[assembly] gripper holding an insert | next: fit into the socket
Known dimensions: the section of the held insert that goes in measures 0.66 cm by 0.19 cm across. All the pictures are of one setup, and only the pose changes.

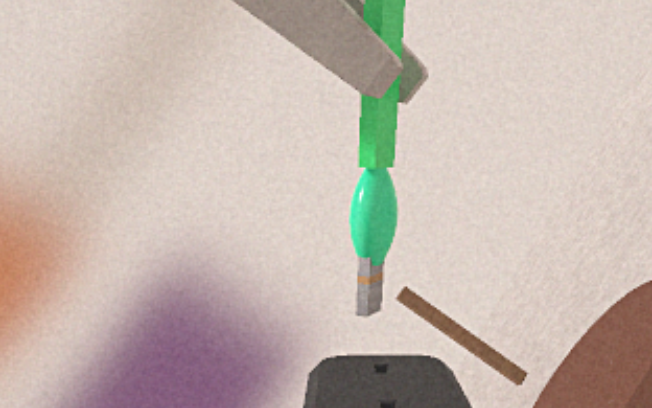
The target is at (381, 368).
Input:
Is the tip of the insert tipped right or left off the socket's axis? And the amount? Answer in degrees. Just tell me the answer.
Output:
Left, 3.1°

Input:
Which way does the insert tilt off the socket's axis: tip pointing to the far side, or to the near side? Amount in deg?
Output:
Far side, 2.6°

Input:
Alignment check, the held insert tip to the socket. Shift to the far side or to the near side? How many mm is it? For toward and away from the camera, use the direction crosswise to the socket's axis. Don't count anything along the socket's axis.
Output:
Far side, 0.1 mm

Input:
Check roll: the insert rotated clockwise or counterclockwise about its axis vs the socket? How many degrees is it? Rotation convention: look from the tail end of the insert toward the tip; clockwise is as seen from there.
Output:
Clockwise, 22.4°
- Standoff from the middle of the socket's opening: 9.2 mm

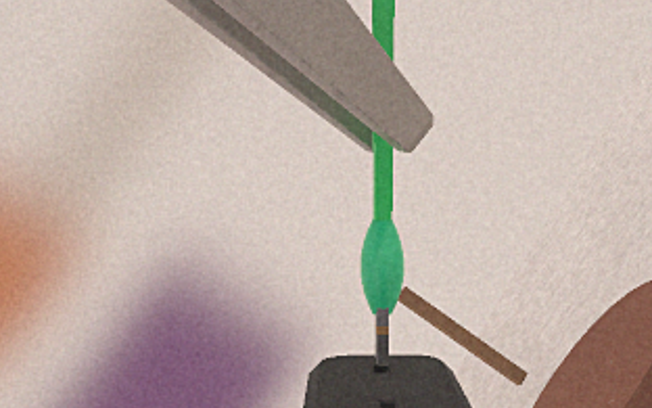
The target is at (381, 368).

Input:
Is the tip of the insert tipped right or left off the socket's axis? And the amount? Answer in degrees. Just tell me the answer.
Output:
Left, 0.1°

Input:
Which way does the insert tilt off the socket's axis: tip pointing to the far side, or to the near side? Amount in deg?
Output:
0.0°

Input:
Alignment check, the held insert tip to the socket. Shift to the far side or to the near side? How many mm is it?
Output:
0.0 mm

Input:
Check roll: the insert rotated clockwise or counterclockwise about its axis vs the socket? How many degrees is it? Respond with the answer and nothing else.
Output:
0.0°
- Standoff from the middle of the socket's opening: 1.1 mm

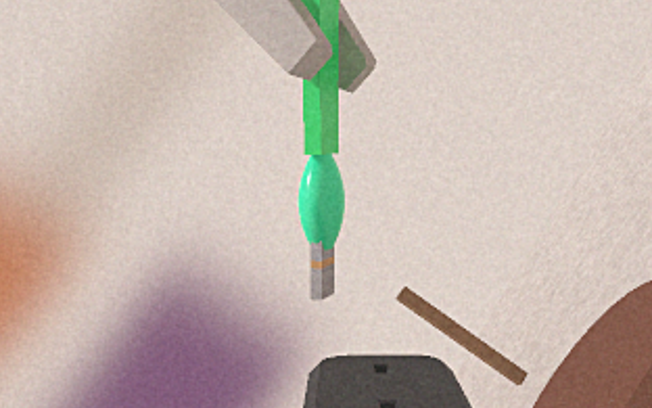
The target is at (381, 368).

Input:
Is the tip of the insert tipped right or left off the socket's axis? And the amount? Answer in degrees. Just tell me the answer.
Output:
Left, 0.2°

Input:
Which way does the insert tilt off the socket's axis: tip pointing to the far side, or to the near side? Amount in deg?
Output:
Far side, 2.5°

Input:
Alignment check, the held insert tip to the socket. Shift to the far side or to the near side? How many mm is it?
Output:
Near side, 4.4 mm

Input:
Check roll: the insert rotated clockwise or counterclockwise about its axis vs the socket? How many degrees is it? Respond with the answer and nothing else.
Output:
Clockwise, 17.4°
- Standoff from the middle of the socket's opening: 11.2 mm

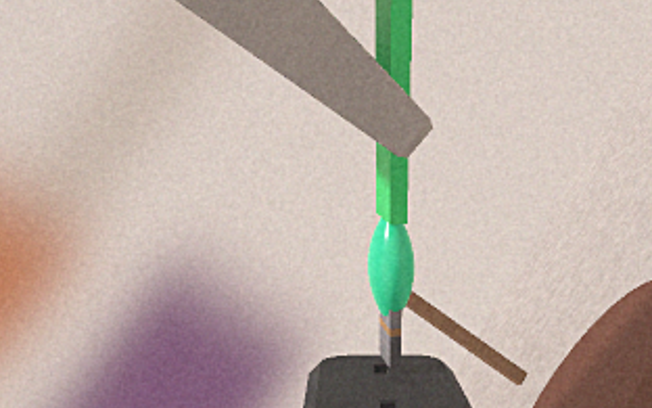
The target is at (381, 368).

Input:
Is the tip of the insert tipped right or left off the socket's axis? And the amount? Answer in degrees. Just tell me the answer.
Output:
Left, 0.3°

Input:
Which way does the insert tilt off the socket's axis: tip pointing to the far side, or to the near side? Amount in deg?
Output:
Far side, 8.8°

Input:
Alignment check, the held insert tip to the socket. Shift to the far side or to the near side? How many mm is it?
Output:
Far side, 1.5 mm

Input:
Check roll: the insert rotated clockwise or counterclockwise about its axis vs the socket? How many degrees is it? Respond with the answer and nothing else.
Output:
Counterclockwise, 11.1°
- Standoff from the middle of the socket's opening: 1.7 mm

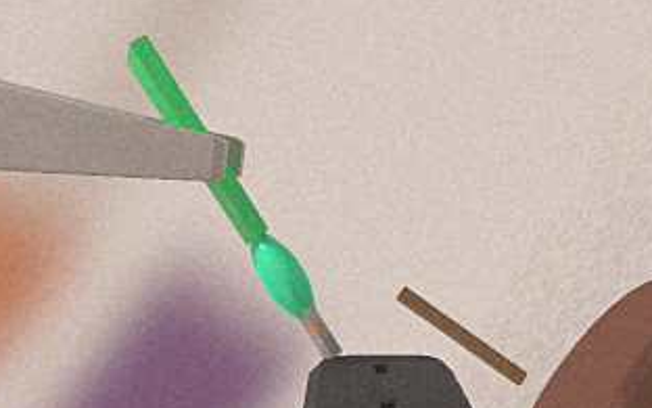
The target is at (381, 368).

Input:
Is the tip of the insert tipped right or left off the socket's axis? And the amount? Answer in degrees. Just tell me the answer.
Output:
Right, 32.1°

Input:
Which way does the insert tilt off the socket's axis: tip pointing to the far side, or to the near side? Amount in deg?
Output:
Near side, 2.7°

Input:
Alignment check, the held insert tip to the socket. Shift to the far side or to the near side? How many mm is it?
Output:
Near side, 4.7 mm

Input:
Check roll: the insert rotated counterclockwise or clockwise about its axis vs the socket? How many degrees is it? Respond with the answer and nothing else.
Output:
Counterclockwise, 18.3°
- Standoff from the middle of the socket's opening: 1.3 mm

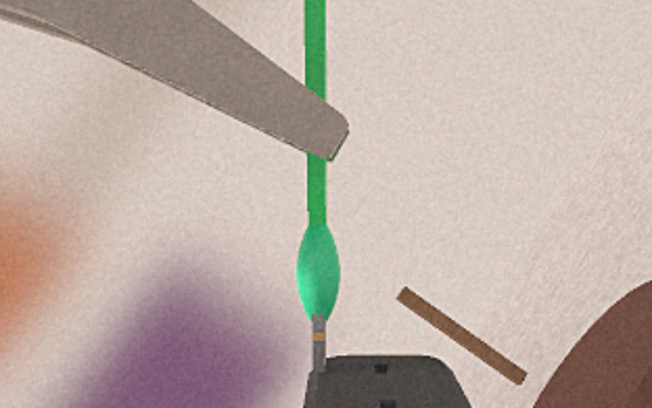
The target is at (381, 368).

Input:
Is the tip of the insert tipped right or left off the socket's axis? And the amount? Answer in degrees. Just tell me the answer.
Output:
0.0°

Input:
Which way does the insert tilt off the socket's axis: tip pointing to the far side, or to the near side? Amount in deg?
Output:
0.0°

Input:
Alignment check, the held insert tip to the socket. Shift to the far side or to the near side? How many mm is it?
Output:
Far side, 0.2 mm

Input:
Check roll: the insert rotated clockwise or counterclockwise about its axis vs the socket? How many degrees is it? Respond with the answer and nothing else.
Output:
Clockwise, 0.4°
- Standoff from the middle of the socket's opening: 0.2 mm
